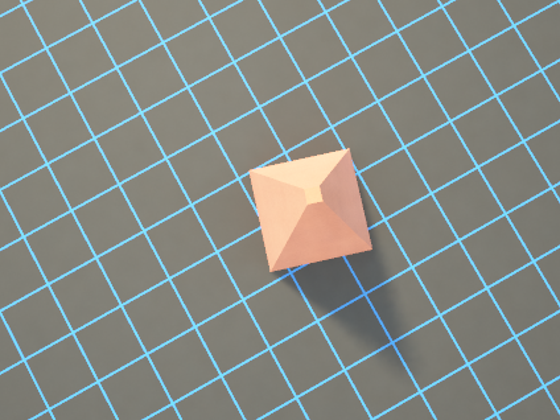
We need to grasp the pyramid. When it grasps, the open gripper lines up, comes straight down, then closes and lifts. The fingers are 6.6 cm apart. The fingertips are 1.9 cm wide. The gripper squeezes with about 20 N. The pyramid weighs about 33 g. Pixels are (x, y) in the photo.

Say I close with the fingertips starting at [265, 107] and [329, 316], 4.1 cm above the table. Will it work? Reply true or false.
true
